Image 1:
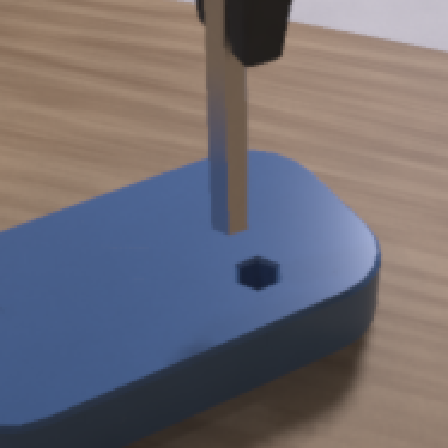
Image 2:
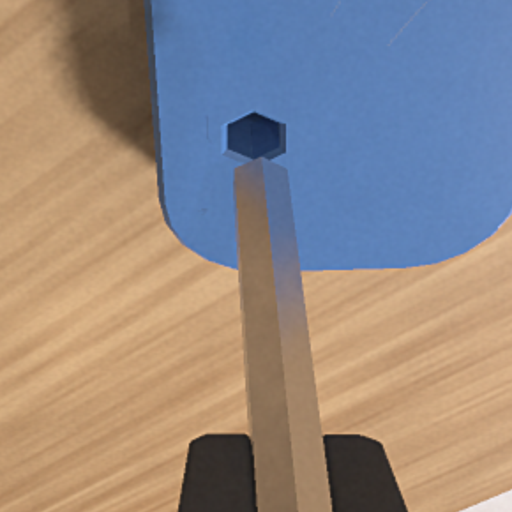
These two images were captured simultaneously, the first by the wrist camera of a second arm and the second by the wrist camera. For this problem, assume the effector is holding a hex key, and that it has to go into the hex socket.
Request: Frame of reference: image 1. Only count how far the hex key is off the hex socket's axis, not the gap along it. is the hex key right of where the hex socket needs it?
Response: no
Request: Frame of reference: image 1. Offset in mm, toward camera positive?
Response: 2.2 mm
